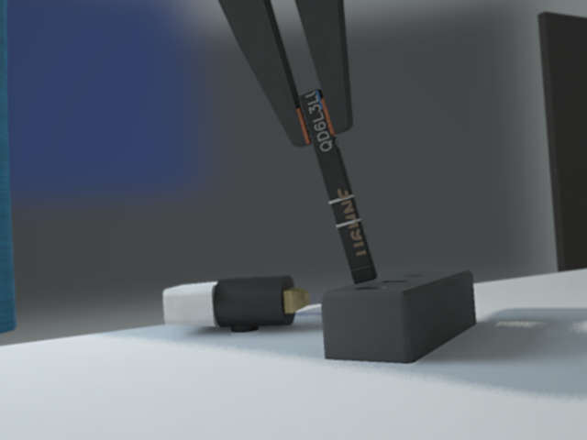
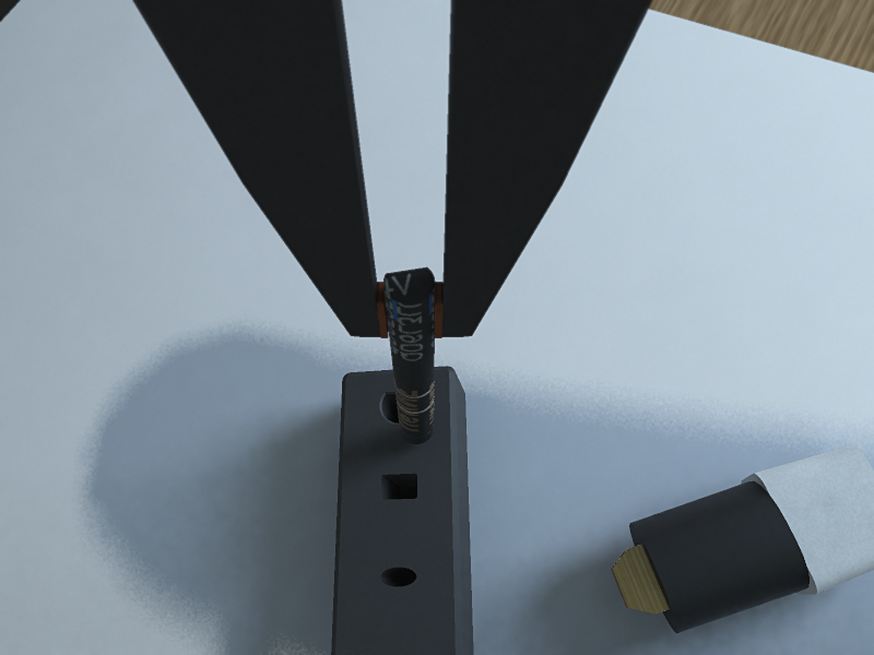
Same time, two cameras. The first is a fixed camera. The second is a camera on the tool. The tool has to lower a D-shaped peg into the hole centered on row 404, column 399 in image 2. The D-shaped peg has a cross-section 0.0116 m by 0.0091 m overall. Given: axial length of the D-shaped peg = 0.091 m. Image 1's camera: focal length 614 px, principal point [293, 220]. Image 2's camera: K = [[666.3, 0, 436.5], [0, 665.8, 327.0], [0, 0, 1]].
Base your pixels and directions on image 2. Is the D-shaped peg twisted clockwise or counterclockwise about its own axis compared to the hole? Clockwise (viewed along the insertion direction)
counterclockwise
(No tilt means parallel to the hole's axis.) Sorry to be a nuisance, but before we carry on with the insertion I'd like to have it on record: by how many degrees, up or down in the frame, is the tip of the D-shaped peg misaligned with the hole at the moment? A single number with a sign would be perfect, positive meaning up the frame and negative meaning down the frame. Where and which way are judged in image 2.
-7.8°
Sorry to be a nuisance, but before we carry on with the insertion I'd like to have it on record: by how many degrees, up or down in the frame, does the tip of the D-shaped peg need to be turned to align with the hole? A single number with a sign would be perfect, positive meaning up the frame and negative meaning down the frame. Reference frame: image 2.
+7.8°
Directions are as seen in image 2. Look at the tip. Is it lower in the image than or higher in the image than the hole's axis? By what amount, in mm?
lower, 9.4 mm
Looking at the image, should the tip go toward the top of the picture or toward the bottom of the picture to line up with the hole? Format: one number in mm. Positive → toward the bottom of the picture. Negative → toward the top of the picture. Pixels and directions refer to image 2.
-9.4
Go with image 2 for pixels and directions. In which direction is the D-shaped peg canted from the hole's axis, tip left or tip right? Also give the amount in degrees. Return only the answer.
left, 9.9°
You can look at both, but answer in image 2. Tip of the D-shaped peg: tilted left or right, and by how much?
Left by 9.9°
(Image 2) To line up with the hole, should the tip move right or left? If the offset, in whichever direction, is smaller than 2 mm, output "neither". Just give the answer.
left
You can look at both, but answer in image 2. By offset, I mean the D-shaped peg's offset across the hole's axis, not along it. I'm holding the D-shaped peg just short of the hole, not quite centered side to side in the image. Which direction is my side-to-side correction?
Leftward.
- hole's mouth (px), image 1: [371, 288]
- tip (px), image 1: [366, 281]
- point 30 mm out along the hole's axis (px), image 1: [366, 220]
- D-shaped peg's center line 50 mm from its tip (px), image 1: [335, 177]
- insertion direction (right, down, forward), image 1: [0.07, 1.00, -0.02]
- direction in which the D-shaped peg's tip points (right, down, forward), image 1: [0.28, 0.96, 0.00]
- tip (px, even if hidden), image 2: [416, 428]
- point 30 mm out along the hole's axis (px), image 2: [378, 379]
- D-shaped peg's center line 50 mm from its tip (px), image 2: [413, 363]
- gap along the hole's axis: 2.3 mm
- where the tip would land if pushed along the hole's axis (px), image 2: [418, 430]
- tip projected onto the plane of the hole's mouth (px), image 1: [366, 286]
